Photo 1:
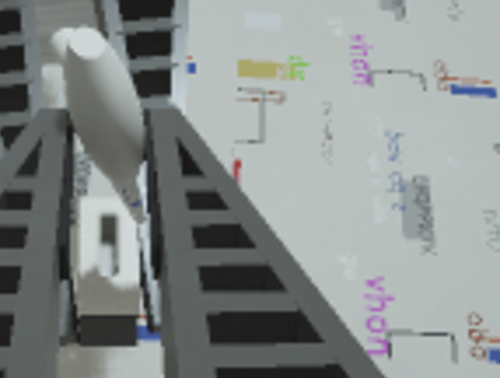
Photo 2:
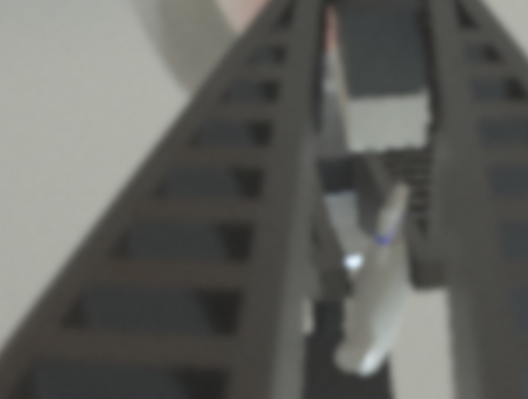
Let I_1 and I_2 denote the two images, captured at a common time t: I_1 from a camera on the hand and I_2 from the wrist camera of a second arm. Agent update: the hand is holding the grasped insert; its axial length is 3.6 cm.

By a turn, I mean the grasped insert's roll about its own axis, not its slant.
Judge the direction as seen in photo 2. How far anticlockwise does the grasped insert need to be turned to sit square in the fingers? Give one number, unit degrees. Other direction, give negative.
24.1
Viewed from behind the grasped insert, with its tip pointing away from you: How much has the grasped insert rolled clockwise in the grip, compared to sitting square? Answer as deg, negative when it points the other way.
-24.1
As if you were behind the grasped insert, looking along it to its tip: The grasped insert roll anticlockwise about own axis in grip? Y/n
Yes
